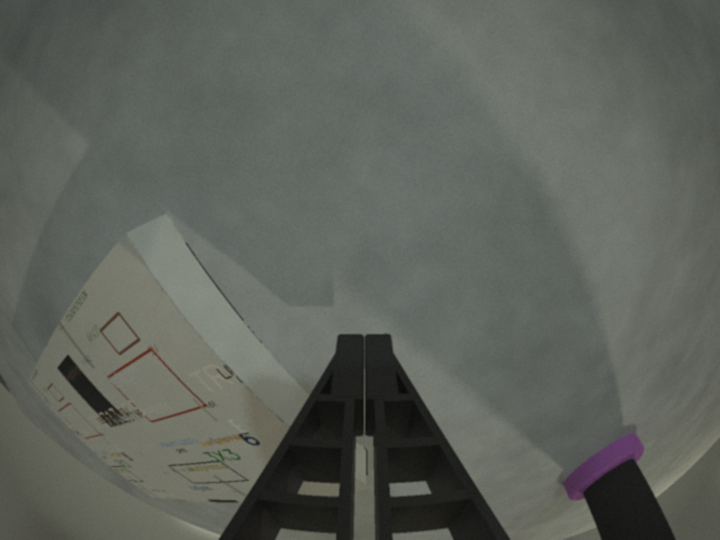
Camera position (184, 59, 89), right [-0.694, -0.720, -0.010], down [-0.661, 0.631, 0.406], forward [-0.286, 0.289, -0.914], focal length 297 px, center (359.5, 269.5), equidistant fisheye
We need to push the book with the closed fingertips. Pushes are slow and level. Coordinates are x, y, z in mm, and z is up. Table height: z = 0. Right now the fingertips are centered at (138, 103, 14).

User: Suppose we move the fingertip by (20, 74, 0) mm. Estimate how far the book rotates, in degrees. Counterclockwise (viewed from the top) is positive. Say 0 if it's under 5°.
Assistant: 0

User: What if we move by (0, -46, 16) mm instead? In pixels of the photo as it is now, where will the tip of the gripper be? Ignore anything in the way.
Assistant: (502, 292)

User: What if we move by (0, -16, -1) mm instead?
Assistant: (401, 325)
